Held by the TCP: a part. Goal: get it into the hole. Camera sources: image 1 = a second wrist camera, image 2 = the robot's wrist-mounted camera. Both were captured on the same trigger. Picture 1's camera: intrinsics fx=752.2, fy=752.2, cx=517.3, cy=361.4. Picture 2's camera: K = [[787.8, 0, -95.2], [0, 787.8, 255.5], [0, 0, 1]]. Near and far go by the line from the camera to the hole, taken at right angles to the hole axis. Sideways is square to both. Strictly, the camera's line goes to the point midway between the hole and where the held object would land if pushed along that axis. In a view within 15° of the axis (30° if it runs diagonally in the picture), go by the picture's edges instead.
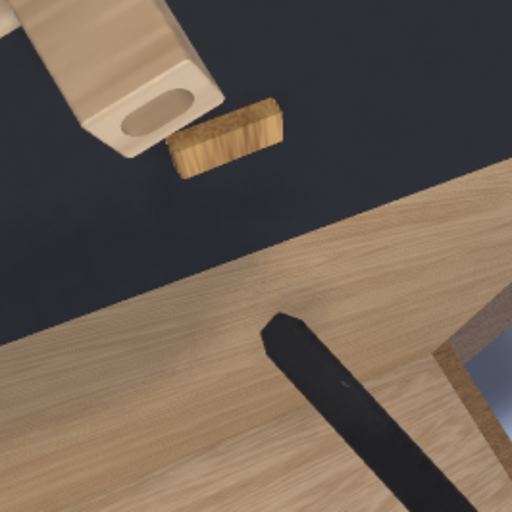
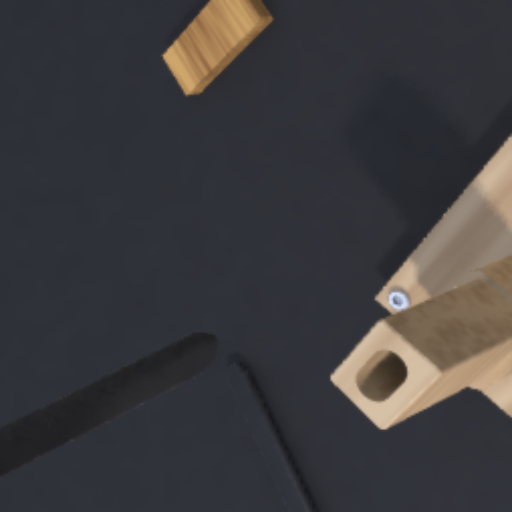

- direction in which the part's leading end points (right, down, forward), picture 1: [-0.69, -0.72, 0.09]
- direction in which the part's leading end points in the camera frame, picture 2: [0.89, -0.36, 0.28]
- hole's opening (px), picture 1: (158, 113)
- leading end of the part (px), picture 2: (212, 345)
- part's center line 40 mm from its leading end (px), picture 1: (409, 474)
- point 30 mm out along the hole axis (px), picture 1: (243, 253)
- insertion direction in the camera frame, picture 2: [0.88, -0.23, 0.42]
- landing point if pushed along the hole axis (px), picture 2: (331, 299)
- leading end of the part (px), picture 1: (270, 323)
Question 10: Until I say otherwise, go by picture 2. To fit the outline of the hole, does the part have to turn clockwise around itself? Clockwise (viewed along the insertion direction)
yes
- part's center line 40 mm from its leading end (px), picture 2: (46, 429)
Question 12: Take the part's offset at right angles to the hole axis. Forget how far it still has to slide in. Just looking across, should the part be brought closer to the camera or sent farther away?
closer
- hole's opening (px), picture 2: (380, 376)
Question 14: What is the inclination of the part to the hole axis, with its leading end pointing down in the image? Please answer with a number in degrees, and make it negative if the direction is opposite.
-4
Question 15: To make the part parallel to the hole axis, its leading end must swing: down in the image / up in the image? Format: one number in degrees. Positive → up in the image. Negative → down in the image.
-4
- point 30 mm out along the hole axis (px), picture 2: (286, 420)
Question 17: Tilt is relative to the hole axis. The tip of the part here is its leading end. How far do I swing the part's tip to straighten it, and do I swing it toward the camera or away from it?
10°, away from the camera
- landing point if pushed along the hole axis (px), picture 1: (176, 167)
